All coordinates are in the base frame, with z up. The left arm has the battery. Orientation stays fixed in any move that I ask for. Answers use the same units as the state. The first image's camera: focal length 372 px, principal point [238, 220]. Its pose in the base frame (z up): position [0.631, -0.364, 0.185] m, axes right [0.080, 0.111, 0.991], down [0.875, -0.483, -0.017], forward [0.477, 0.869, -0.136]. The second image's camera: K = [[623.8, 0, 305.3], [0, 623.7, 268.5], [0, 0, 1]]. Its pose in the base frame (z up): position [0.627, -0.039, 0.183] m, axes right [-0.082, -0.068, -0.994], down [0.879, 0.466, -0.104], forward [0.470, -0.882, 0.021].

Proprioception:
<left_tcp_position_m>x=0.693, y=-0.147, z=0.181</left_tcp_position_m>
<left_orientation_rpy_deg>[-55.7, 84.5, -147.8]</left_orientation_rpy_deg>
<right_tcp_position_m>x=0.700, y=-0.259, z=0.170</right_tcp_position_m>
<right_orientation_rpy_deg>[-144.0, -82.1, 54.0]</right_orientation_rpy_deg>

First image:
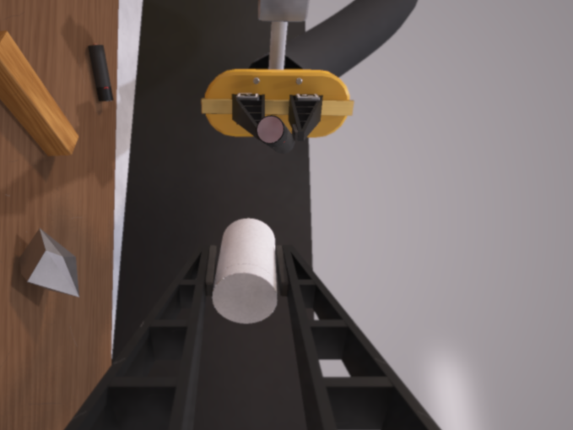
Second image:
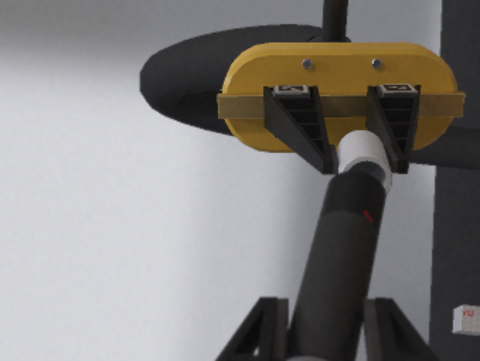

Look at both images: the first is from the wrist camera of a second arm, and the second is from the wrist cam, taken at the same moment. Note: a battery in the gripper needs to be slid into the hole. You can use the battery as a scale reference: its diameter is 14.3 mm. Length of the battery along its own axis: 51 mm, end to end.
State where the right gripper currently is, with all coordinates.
x=0.700, y=-0.259, z=0.170

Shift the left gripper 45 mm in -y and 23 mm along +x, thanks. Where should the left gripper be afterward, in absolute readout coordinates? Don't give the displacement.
x=0.716, y=-0.192, z=0.181
